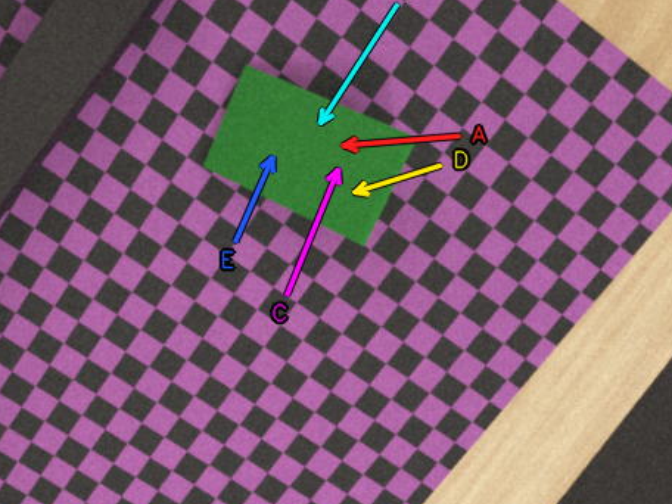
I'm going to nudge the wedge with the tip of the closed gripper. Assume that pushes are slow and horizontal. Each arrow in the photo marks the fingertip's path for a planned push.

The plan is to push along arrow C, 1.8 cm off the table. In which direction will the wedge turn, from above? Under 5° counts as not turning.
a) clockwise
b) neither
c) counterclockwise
c
